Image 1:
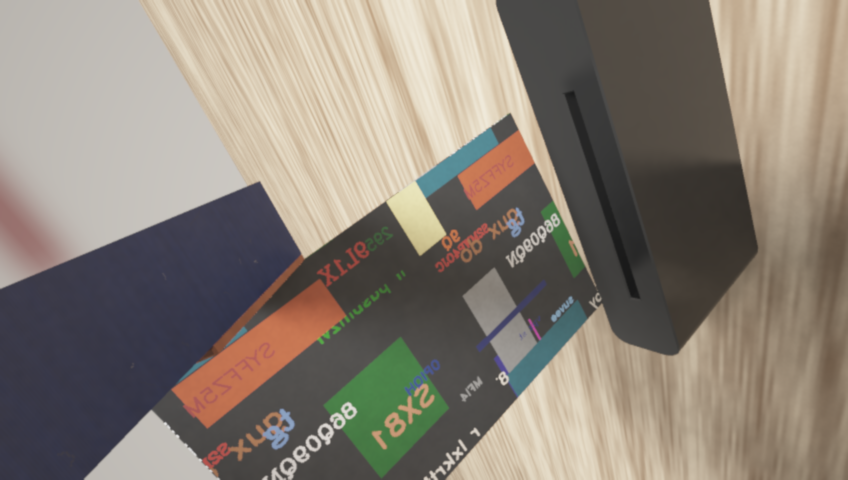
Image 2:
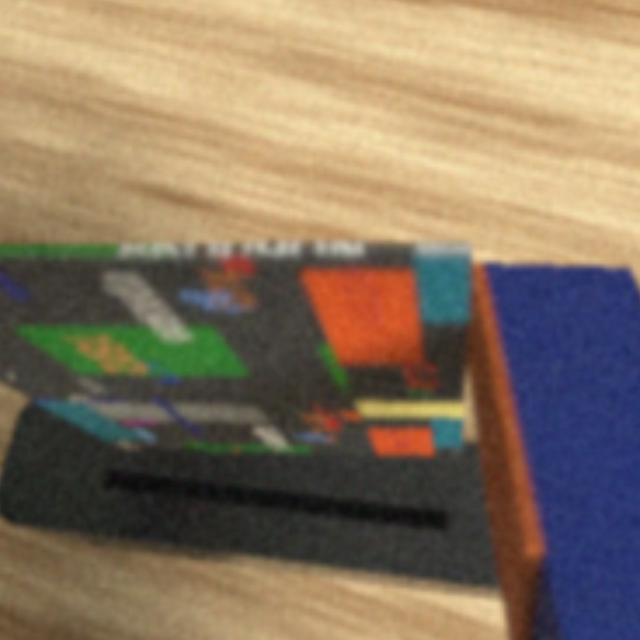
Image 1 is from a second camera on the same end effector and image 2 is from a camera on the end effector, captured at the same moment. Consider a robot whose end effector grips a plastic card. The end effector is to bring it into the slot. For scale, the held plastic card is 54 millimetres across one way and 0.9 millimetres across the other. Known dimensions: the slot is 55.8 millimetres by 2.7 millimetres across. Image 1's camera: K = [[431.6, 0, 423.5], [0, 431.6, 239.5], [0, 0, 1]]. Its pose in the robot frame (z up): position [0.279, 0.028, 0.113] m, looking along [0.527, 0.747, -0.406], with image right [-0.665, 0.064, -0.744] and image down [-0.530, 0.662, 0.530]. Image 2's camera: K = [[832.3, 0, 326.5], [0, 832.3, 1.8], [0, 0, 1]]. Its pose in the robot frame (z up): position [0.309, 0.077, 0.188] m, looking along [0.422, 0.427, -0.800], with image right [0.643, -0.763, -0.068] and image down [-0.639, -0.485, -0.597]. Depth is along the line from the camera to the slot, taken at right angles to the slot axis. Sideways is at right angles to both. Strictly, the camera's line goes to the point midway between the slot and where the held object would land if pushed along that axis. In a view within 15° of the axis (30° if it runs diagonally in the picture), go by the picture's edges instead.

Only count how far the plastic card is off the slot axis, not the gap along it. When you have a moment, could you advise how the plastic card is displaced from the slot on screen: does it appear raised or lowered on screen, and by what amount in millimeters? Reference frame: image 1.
Raised, 5.3 mm

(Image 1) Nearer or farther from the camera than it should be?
farther

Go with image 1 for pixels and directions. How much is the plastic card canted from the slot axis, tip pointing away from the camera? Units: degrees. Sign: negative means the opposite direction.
-2

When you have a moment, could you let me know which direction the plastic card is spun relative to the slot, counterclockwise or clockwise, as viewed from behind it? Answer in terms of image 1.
Counterclockwise

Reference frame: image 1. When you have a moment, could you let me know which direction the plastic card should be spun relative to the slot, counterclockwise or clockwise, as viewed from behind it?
Clockwise

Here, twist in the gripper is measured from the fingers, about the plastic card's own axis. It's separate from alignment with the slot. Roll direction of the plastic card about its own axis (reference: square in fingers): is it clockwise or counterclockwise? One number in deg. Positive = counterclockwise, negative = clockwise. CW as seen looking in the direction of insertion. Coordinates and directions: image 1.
0
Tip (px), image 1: (559,214)
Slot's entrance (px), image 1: (604,205)
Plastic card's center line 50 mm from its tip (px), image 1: (406,355)
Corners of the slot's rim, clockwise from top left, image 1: (563,94), (573,92), (639,300), (630,298)
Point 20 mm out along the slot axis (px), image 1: (552,251)
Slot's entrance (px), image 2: (272,498)
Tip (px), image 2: (286,448)
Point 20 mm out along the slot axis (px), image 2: (255,481)
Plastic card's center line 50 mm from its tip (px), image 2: (213,369)
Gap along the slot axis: 8.4 mm
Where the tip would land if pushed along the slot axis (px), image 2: (292,457)
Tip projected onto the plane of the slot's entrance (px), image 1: (580,197)
